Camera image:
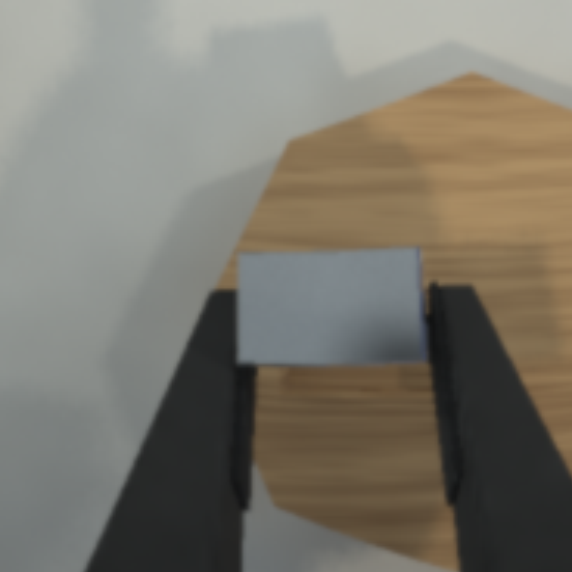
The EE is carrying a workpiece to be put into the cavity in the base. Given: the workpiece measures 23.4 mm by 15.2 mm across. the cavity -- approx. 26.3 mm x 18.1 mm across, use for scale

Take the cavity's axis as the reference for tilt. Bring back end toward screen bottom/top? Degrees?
Toward screen bottom, 5°

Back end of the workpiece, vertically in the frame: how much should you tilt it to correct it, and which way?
5°, down

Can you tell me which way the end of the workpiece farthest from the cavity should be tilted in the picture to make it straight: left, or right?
Right

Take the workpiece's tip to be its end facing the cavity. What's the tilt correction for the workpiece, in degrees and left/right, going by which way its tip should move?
7° left

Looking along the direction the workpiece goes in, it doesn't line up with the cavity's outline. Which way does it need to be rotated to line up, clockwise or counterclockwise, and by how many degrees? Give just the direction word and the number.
clockwise 3

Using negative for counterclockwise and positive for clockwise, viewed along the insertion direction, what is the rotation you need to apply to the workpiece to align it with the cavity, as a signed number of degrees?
+3°

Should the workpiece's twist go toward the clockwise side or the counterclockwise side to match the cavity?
clockwise

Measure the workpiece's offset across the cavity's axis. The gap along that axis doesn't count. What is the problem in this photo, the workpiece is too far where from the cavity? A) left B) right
A

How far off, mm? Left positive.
2.5 mm

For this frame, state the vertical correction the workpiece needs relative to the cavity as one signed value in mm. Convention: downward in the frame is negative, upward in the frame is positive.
-4.6 mm

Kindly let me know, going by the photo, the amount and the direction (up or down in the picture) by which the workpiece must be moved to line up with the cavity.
Down, 4.6 mm
